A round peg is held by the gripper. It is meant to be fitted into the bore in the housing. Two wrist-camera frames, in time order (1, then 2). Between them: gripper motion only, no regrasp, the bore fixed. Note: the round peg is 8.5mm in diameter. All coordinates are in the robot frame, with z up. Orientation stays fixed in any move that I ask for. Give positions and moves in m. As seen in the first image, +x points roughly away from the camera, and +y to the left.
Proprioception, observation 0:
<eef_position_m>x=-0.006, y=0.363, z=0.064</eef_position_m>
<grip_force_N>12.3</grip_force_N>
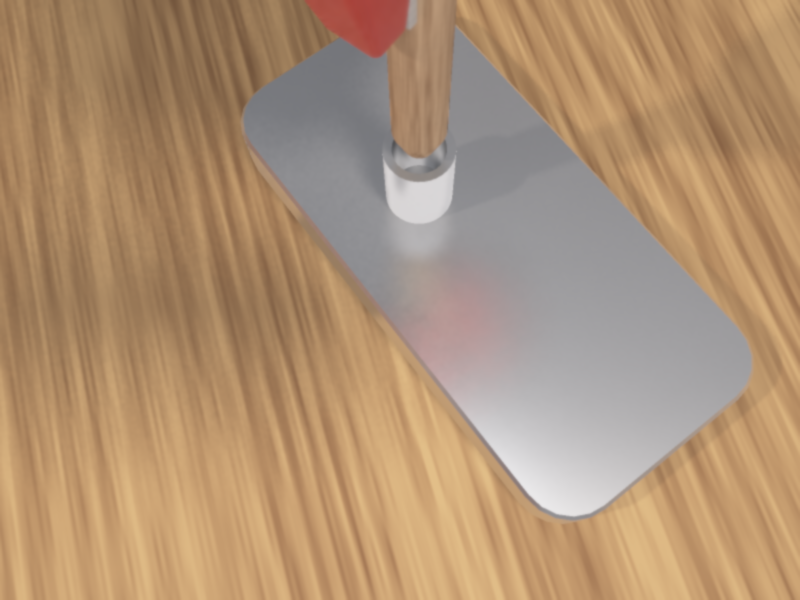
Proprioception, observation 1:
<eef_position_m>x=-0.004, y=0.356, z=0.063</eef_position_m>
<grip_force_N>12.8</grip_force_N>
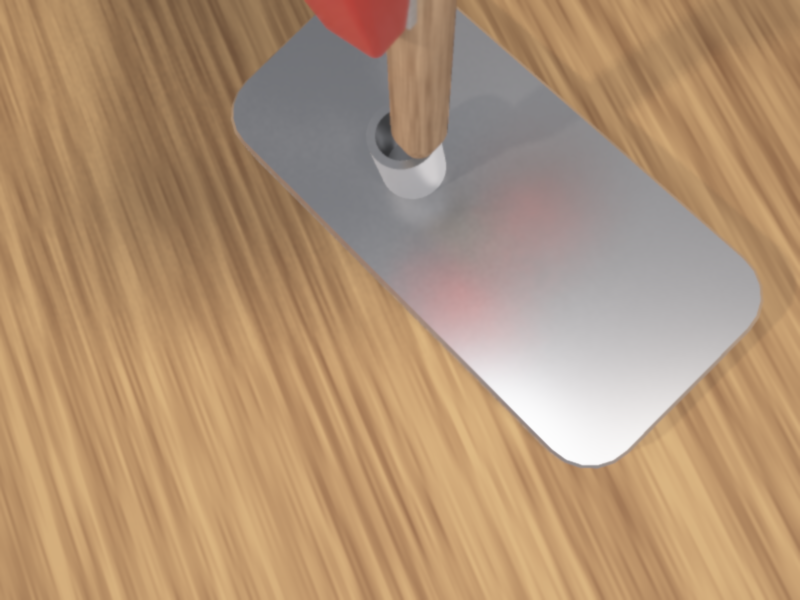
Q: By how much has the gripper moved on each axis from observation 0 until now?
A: x=0.002, y=-0.007, z=-0.001
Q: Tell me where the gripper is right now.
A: x=-0.004, y=0.356, z=0.063
